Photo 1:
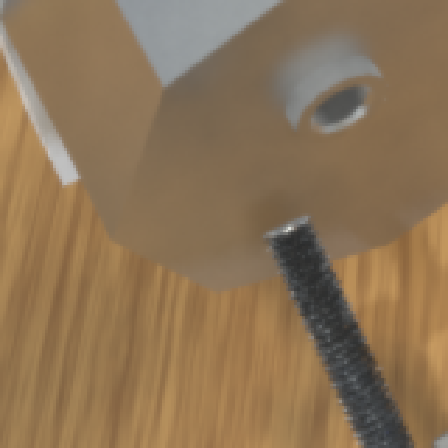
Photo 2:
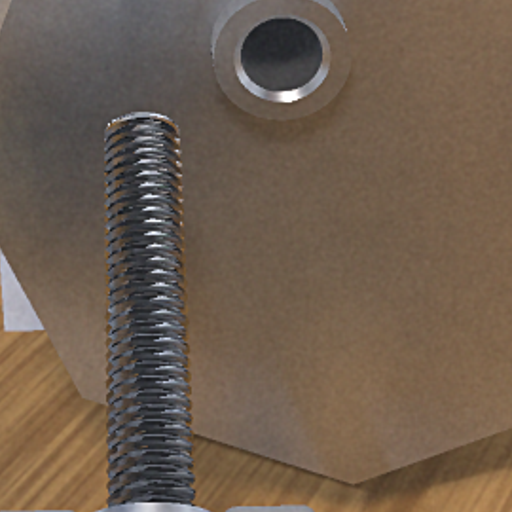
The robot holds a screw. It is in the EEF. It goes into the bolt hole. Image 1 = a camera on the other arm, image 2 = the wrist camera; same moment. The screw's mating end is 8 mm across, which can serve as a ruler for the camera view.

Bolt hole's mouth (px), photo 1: (342,109)
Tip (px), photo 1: (286,225)
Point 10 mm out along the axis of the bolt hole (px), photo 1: (374,160)
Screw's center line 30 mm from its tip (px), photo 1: (372,413)
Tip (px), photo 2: (142,130)
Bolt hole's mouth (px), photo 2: (282,58)
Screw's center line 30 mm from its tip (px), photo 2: (149,420)
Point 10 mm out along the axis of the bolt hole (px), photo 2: (292,100)
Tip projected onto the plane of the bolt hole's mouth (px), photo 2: (140,76)
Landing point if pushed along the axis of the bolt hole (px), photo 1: (248,159)
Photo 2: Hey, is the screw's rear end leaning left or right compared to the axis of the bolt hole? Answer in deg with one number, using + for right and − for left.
-3
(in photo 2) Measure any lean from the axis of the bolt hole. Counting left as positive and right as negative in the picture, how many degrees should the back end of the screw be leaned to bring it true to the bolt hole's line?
-3°
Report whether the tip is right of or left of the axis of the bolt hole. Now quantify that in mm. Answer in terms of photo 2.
Left, 15.9 mm
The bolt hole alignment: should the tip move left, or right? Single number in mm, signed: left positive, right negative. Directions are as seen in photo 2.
-15.9
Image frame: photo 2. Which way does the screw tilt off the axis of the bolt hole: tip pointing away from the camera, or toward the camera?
Toward
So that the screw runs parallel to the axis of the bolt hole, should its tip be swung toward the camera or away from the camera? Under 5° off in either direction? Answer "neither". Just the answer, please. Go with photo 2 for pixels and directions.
Away
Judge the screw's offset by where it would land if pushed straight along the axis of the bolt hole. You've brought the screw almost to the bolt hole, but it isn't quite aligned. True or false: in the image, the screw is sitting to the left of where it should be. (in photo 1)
True
